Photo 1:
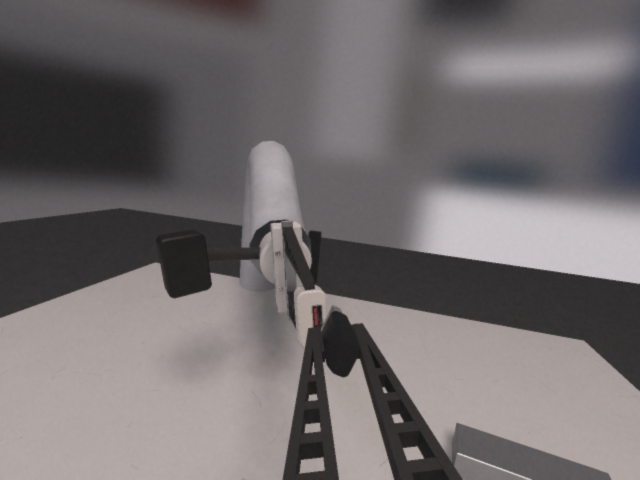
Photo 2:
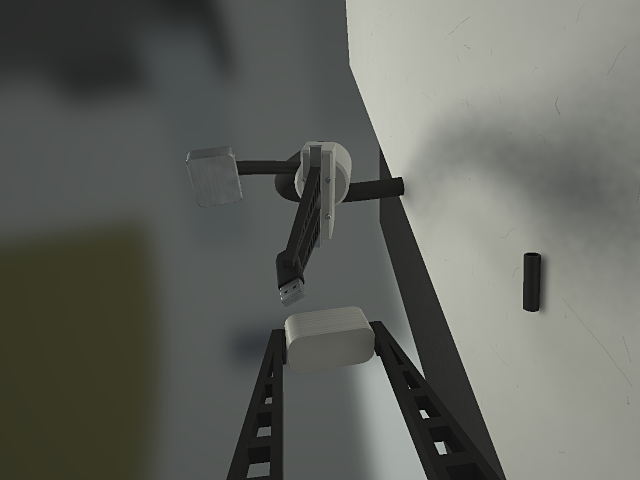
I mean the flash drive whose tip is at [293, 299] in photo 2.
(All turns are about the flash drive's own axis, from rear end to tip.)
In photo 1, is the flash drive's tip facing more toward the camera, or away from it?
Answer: Away
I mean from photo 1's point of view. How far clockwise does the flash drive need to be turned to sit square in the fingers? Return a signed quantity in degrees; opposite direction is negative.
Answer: -29.7
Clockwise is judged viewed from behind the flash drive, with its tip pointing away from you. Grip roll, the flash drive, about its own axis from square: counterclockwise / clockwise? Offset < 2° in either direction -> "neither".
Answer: Clockwise
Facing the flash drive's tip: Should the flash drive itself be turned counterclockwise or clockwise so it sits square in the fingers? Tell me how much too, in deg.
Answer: 29.7° clockwise
